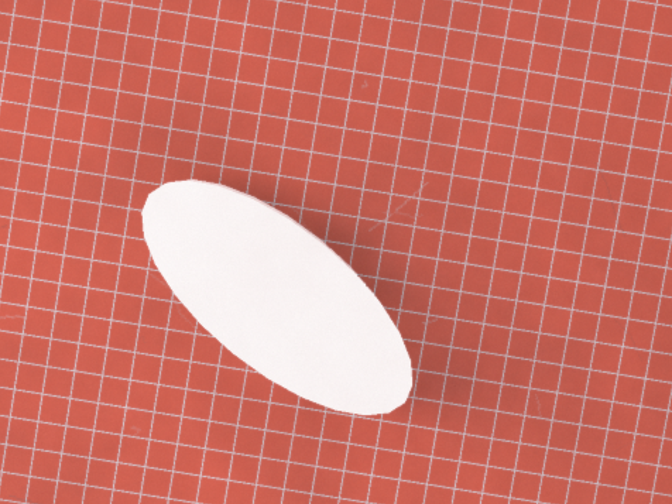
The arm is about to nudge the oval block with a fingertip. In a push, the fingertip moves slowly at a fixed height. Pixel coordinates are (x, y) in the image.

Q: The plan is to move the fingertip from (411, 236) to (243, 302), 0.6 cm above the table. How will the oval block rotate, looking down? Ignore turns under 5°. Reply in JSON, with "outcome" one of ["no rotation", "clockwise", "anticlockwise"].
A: {"outcome": "no rotation"}
